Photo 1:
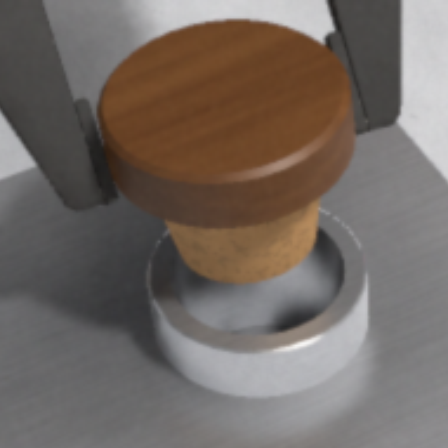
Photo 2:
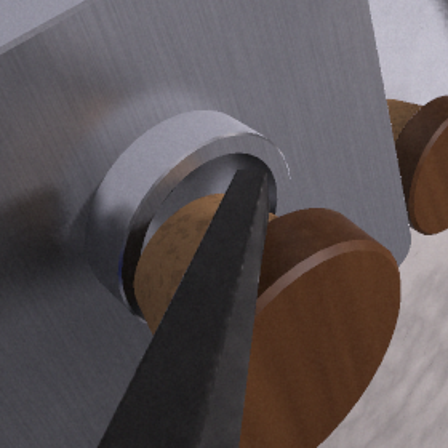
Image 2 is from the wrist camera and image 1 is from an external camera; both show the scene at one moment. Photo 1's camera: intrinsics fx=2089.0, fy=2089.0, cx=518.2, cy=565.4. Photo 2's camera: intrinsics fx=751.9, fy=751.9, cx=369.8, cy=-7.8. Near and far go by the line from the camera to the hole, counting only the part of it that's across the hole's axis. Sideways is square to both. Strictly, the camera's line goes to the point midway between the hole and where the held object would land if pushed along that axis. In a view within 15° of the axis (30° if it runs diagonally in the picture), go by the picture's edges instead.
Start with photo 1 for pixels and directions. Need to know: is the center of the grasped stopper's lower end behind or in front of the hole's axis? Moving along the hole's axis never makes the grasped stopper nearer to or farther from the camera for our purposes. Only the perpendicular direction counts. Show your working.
Photo 1: leading end at (247, 235), hole at (257, 271)
Photo 2: leading end at (197, 255), hole at (214, 230)
Let g be the gap along the axis, d the offset away from photo 1's camera, and s the offset to the right in photo 1
s ≈ -1.2 mm
In photo 1 it looks 6.0 mm out along the axis: 0.7 g + 0.71 d = 6.0
In photo 2 it looks 0.3 mm out along the axis: 0.76 g - 0.46 d - 0.46 s = 0.3
Solving: g = 3.0 mm, d = 5.5 mm
Final answer: Behind
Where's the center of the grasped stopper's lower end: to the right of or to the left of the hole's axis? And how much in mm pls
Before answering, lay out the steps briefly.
Leading end at (247, 235), hole at (257, 271)
Gap along the axis ≈ 3.0 mm
Pushed straight in, it lands at (248, 248)
Its miss has a component of 7.4 px to the left
Scale that way ≈ 6.02 px/mm
Offset = 7.4 / 6.02 = 1.2 mm
Final answer: 1.2 mm left
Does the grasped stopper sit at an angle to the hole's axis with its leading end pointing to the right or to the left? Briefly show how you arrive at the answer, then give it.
Leading end at (247, 235)
20 mm back along its center line: (231, 141)
If it were straight, that would be at (239, 144)
The difference has a component of 7.7 px to the left
At about 6.32 px/mm, that's 7.7 / 6.32 = 1.2 mm
Its back end leans asin(1.2 / 20) = 3° that way, so its leading end points to the right
Final answer: Right
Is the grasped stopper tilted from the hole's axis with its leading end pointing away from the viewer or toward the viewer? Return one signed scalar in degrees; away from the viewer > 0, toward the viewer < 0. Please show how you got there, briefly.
If it were straight, the grasped stopper would be seen about 45° from end-on
It's seen about 48° from end-on
Its back end leans 48 - 45 = 3° away from the viewer, so its leading end points toward the viewer
Final answer: -3
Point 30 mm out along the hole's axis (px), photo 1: (246, 134)
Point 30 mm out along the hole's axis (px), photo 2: (333, 322)
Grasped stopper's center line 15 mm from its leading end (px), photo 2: (249, 308)
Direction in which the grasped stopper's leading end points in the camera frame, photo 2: [-0.69, -0.32, 0.65]
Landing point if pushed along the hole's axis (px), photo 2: (187, 247)
